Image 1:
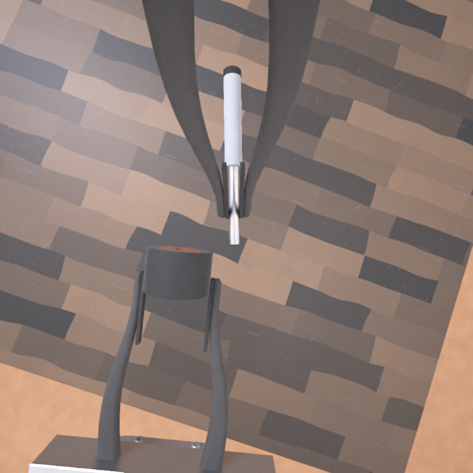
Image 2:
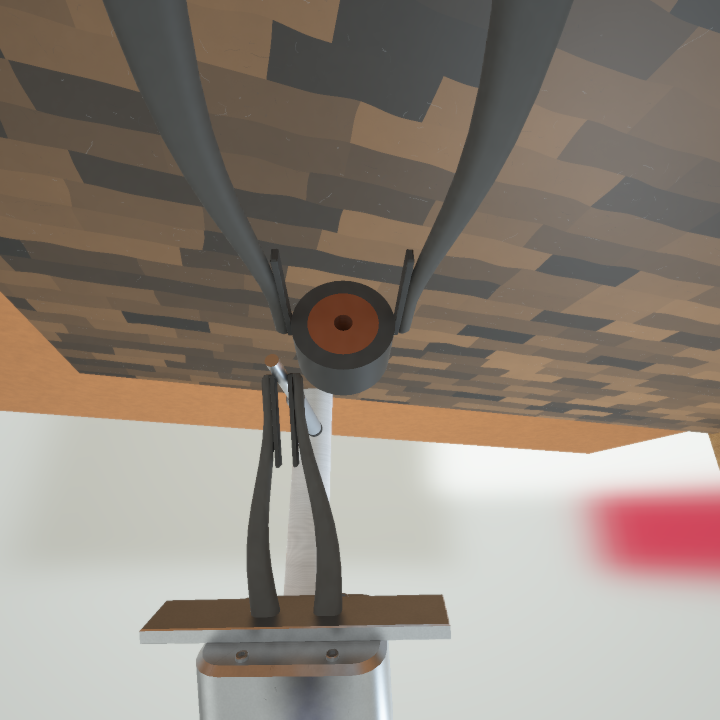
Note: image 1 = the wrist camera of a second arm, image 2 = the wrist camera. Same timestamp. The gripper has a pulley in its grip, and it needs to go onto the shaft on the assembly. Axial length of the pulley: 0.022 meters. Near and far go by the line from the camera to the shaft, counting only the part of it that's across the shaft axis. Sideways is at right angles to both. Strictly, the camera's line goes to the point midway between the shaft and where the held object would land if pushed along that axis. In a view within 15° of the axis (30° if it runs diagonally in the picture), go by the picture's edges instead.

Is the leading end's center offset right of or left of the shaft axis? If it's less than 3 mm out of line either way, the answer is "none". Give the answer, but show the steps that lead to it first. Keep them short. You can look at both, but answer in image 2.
Leading end at (343, 353), shaft at (271, 360)
Gap along the axis ≈ 2.3 mm
Pushed straight on, it lands at (344, 356)
Its miss has a component of 67.7 px right
Scale that way ≈ 2.68 px/mm
Offset = 67.7 / 2.68 = 25.3 mm
Answer: right
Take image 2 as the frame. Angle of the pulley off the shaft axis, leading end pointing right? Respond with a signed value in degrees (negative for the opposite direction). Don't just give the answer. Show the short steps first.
Leading end at (343, 353)
20 mm back along its center line: (343, 325)
If it were straight, that would be at (336, 326)
The difference has a component of 6.7 px right
At about 3.06 px/mm, that's 6.7 / 3.06 = 2.2 mm
Its tail end leans asin(2.2 / 20) = 6° that way, so its leading end points left
Answer: -6
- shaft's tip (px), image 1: (234, 244)
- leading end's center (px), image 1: (180, 249)
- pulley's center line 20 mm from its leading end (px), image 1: (176, 287)
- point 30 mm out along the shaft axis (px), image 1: (235, 302)
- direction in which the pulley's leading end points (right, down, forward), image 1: [0.10, -0.99, -0.02]
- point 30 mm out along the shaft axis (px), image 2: (245, 318)
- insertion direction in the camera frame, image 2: [0.08, 0.44, 0.89]
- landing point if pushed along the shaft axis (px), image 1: (180, 244)
